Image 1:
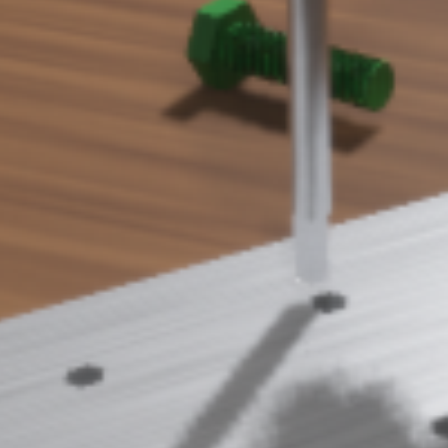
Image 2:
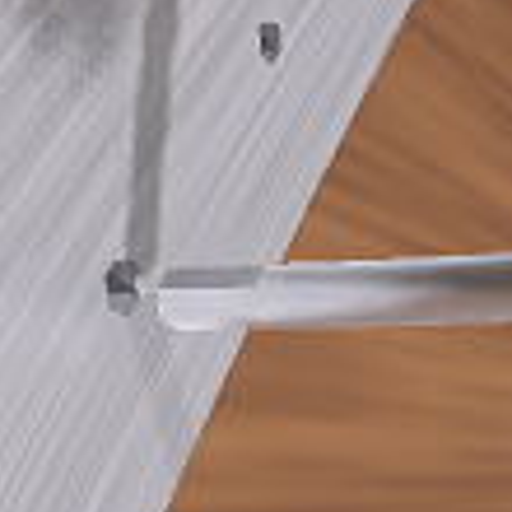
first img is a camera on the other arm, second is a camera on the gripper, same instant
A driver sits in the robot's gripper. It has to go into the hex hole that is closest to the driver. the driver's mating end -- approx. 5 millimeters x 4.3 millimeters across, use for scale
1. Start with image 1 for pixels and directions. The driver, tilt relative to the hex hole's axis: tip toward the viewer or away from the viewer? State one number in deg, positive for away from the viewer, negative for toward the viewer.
5.3

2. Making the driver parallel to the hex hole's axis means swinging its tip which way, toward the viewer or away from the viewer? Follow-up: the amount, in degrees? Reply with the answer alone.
5.3 degrees toward

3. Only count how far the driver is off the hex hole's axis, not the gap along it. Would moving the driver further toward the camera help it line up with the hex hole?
Yes

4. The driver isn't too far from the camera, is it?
Yes, it is.

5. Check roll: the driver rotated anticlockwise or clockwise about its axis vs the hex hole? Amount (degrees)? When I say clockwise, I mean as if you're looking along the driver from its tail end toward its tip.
Hard to tell from this view: somewhere between 26.0 degrees clockwise and 2.0 degrees anticlockwise. I'd look again from closer, or from another side.

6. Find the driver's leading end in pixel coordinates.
(313, 274)

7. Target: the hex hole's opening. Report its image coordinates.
(327, 302)

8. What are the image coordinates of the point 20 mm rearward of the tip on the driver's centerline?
(310, 141)

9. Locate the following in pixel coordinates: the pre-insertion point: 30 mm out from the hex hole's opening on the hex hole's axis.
(313, 89)

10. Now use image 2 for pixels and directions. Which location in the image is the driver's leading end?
(171, 299)

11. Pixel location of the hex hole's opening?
(123, 285)

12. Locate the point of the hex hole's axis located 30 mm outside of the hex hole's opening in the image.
(464, 302)

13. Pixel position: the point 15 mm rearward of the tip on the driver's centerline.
(326, 295)

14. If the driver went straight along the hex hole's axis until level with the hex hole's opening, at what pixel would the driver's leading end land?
(137, 297)

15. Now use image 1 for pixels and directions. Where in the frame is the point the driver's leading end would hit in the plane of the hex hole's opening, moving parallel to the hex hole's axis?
(314, 296)
